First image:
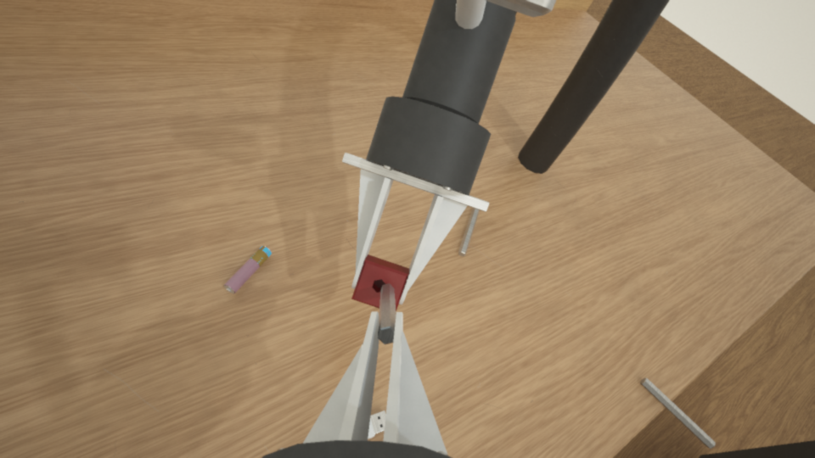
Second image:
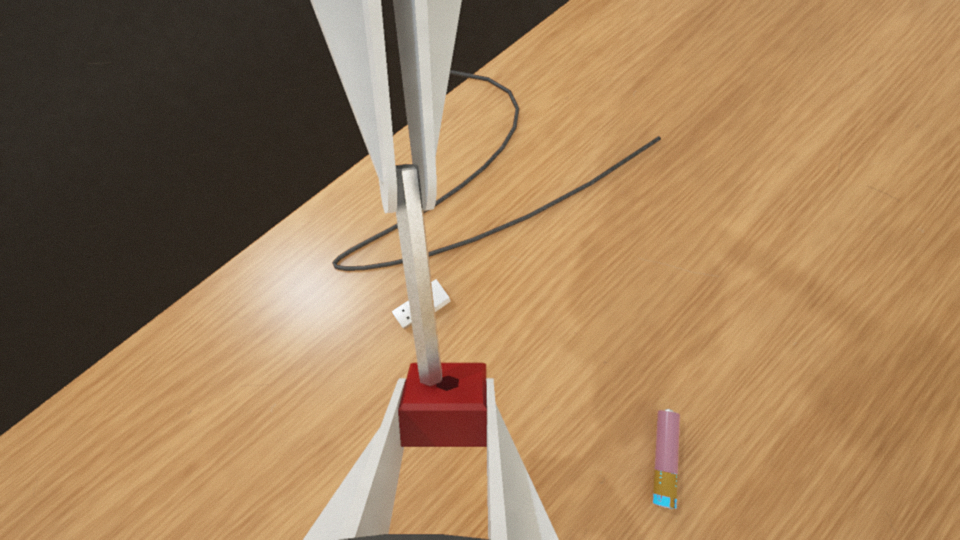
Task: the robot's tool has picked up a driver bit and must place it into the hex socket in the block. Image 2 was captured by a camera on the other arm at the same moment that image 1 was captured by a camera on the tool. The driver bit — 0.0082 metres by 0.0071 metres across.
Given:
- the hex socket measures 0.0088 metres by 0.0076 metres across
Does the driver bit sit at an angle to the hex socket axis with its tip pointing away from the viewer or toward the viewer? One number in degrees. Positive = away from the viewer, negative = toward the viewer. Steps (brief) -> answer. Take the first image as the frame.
Tip at (387, 289)
50 mm back along its center line: (387, 318)
If it were straight, that would be at (379, 322)
The difference has a component of 5.9 px toward the viewer
At about 2.1 px/mm, that's 5.9 / 2.1 = 2.8 mm
Its tail end leans asin(2.8 / 50) = 3° that way, so its tip points away from the viewer
=> 3
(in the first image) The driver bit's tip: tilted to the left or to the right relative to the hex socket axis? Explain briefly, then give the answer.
Tip at (387, 289)
50 mm back along its center line: (387, 318)
If it were straight, that would be at (379, 322)
The difference has a component of 6.6 px to the right
At about 2.2 px/mm, that's 6.6 / 2.2 = 3.0 mm
Its tail end leans asin(3.0 / 50) = 3° that way, so its tip points to the left
=> left
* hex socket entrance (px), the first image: (379, 285)
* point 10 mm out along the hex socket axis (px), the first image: (377, 291)
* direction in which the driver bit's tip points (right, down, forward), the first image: [-0.05, -0.10, 0.99]
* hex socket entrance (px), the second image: (447, 382)
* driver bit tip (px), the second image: (431, 379)
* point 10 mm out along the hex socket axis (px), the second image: (446, 357)
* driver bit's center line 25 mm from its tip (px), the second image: (423, 314)
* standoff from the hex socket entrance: 1.4 mm
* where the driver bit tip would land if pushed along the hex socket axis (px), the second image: (431, 382)
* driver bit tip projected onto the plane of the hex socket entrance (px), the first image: (387, 288)
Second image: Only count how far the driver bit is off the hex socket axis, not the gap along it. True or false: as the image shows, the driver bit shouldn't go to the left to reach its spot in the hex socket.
True
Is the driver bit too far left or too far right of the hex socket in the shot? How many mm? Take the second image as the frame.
Left, 5.2 mm
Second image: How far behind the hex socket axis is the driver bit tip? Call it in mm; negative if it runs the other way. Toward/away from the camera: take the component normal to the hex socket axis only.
0.7
